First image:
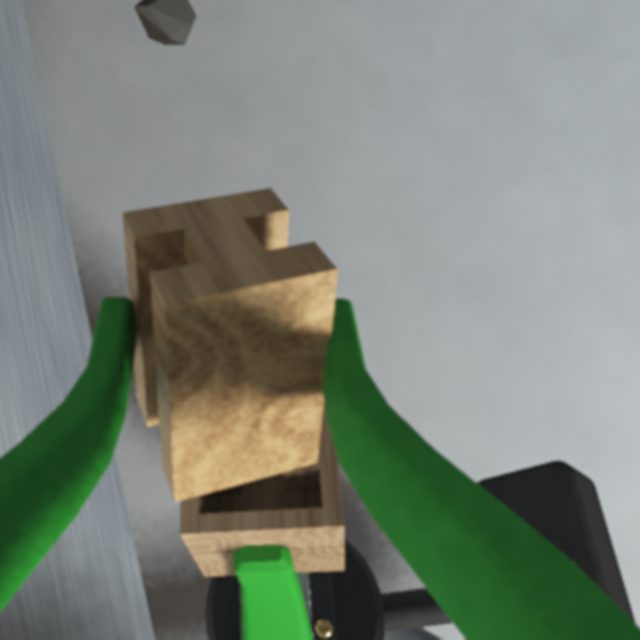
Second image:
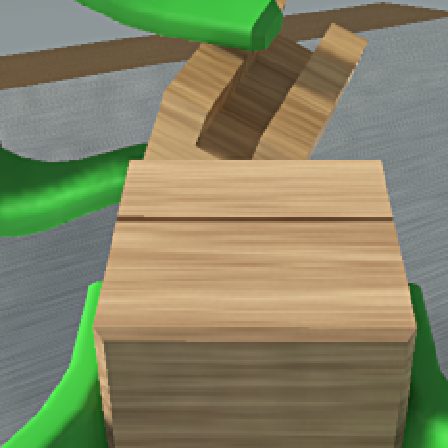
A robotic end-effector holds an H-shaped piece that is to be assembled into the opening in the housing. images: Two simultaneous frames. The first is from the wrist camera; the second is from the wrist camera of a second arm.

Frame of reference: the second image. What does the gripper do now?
Swing the H-shaped piece's rear end 20° left and 9° away from the camera, pivoting on its tip. Turn it 20° clockwise, as seen from its rear end. Shift the H-shaped piece 7.3 mm right and 4.4 mm toward the camera. Then slide it straight in.
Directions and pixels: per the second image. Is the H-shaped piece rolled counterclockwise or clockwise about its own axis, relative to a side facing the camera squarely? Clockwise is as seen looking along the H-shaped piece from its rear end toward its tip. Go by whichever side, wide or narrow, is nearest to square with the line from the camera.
clockwise
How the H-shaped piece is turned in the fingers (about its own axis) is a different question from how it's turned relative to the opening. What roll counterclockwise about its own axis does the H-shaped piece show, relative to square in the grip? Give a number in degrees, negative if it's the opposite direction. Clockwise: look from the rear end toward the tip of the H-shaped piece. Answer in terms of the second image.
20
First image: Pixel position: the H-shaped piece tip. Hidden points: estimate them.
[222, 428]
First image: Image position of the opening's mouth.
[258, 451]
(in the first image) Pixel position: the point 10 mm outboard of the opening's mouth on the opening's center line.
[254, 433]
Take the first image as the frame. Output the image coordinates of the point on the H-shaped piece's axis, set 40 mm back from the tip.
[224, 245]
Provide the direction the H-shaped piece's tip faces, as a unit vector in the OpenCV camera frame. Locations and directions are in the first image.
[-0.01, 0.82, 0.57]
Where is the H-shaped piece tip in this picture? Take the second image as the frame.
[212, 178]
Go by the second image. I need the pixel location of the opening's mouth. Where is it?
[255, 261]
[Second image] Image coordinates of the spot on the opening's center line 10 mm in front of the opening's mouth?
[255, 224]
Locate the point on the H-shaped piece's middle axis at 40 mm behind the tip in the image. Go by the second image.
[286, 64]
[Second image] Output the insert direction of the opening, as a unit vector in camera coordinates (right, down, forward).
[-0.01, 0.57, -0.82]
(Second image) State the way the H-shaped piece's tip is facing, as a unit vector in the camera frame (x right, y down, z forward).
[-0.35, 0.63, -0.69]
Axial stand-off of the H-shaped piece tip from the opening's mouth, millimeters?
30.7 mm
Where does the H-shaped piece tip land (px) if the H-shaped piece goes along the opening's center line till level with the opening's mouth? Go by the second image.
[205, 283]
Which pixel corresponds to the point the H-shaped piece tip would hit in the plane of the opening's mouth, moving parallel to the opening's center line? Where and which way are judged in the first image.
[240, 485]
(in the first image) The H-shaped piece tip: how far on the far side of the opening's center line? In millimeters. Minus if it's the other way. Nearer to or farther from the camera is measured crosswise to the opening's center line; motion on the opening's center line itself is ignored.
-6.3
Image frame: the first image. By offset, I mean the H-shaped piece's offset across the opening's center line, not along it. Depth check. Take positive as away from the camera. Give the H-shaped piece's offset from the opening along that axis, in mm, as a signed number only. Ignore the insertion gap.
-6.3
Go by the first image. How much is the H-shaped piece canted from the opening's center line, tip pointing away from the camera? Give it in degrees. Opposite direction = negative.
-18
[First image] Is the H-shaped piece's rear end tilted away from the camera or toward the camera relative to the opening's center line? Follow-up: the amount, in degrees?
away, 18°
